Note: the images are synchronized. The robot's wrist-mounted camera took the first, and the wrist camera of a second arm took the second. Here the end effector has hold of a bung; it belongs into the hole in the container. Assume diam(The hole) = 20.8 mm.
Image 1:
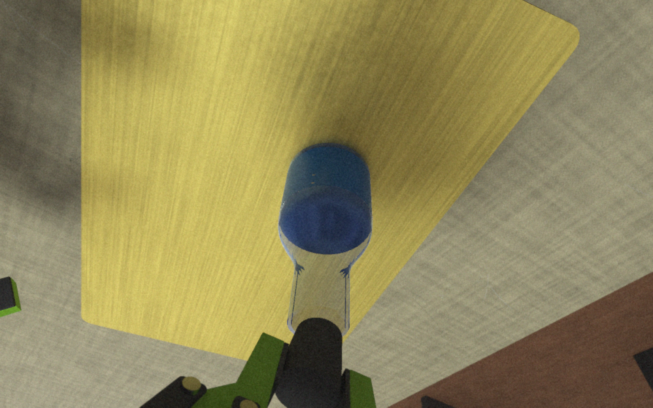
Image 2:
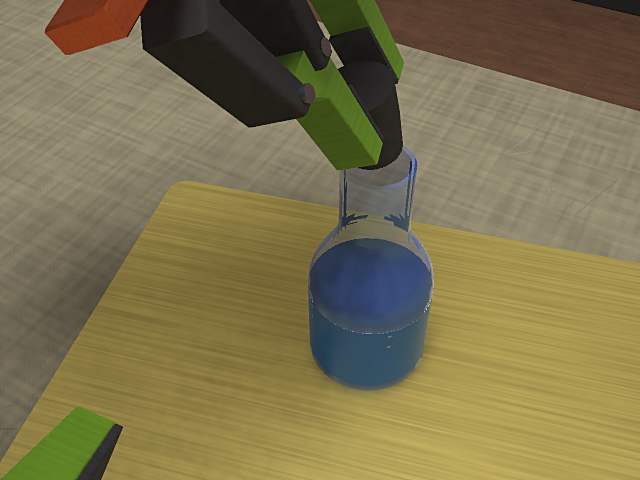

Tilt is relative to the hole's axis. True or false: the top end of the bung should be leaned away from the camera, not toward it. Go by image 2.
True

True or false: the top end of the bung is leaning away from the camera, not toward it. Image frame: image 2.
False

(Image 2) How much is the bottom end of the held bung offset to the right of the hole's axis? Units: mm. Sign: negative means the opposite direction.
-1.5

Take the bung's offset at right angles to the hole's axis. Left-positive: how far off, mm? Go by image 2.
1.5 mm
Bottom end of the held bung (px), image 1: [318, 336]
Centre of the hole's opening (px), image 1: [318, 324]
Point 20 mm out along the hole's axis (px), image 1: [314, 375]
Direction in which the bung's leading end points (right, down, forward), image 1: [0.14, -0.42, 0.90]
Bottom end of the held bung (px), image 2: [374, 148]
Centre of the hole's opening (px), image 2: [378, 163]
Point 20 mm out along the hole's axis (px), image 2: [381, 109]
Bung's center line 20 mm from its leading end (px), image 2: [360, 100]
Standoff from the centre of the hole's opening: 5.6 mm
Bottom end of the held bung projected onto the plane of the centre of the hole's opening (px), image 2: [373, 162]
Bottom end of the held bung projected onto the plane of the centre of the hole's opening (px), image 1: [319, 322]

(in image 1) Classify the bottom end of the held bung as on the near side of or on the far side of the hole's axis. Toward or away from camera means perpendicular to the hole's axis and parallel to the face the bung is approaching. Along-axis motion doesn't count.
Near side

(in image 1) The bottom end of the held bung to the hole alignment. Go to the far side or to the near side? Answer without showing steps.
Far side

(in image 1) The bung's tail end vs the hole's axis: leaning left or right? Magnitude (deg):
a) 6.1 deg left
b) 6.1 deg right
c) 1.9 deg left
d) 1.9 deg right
a

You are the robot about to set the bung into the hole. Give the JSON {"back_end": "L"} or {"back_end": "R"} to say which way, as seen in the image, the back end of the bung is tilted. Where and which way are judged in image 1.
{"back_end": "L"}
